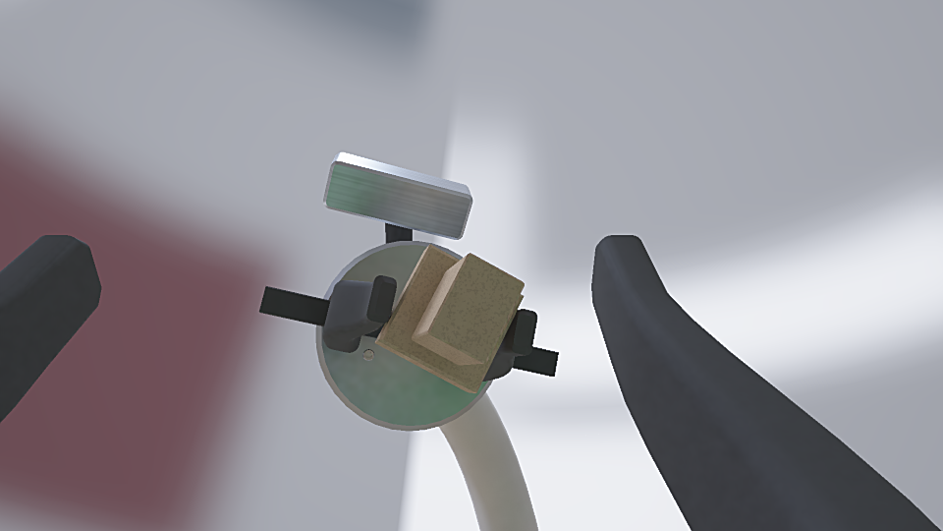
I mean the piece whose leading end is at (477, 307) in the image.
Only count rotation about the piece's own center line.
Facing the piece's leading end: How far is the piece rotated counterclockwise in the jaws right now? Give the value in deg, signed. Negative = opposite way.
-16
